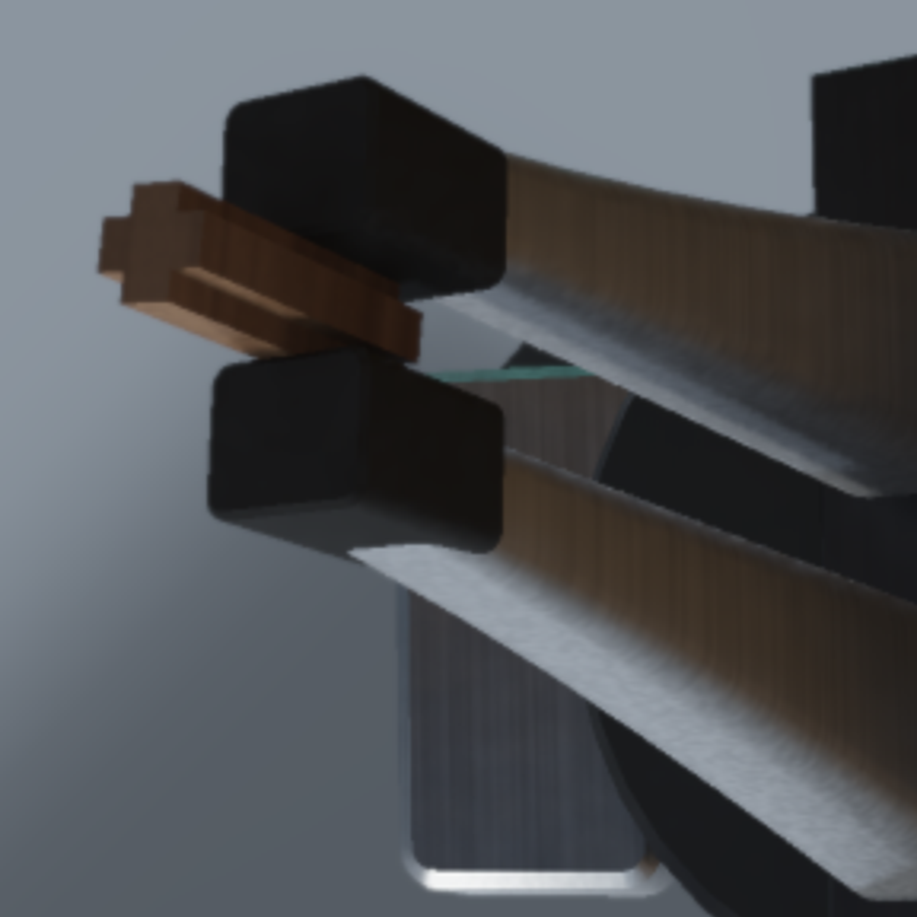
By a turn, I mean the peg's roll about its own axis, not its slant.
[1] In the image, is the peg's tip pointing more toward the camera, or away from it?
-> Toward
